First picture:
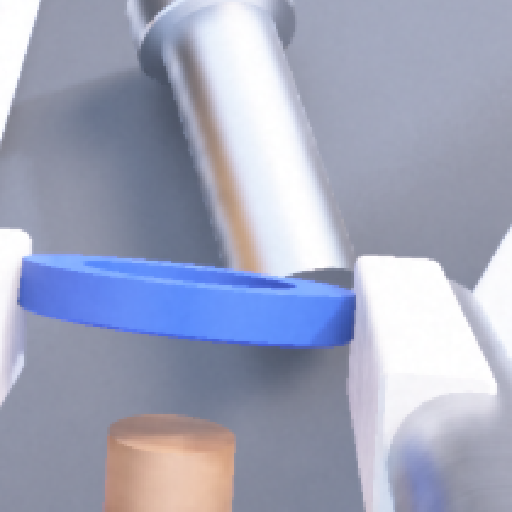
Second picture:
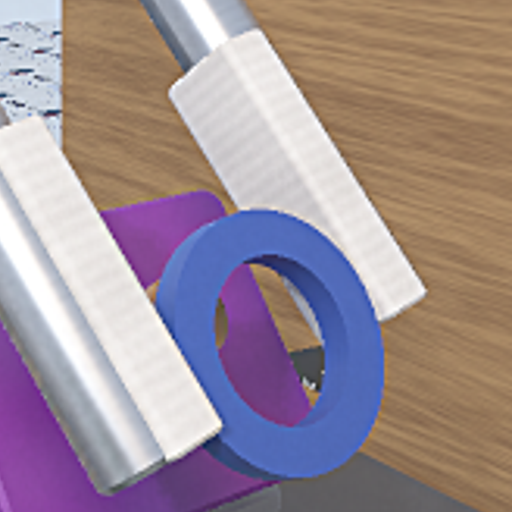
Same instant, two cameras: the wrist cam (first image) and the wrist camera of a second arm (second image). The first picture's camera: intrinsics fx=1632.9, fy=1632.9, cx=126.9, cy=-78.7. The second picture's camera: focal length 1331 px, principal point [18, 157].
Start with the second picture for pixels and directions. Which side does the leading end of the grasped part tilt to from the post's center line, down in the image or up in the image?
Up
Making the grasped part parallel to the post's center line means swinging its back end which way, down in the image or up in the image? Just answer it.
Up
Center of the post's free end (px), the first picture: [171, 433]
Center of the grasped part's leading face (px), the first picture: [184, 321]
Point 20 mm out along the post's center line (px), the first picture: [183, 217]
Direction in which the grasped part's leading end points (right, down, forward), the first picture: [-0.11, 0.98, -0.14]
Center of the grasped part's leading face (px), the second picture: [259, 346]
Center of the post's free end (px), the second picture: [190, 313]
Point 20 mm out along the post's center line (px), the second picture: [283, 255]
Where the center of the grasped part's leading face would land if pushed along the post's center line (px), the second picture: [220, 367]
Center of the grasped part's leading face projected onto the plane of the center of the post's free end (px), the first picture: [179, 409]
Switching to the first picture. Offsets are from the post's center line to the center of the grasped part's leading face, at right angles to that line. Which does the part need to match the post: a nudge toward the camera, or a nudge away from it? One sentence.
It needs a nudge toward the camera.
